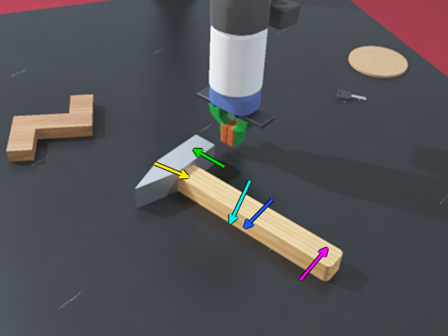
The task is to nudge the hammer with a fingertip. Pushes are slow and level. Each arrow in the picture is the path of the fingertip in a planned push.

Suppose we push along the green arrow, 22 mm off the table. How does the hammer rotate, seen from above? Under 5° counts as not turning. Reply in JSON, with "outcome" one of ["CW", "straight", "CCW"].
{"outcome": "CCW"}

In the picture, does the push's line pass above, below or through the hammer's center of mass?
Above it

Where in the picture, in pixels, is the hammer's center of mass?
(186, 172)

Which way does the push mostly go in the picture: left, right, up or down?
left
